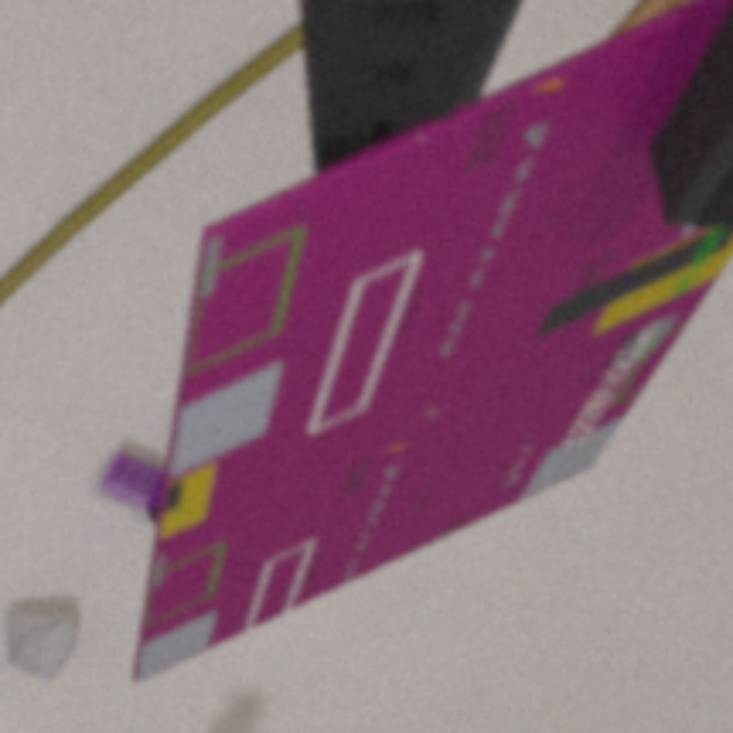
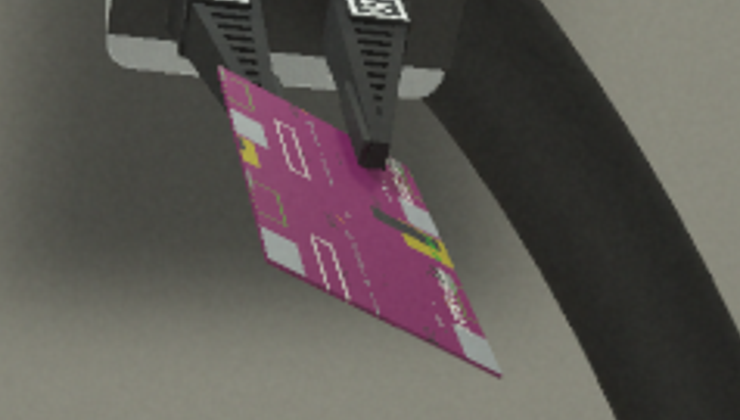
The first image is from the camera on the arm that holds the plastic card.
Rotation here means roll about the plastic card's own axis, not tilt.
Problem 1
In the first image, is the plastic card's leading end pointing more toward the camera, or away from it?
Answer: Away
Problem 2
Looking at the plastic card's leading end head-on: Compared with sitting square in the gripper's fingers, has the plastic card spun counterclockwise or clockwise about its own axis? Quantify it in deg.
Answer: Clockwise, 24°
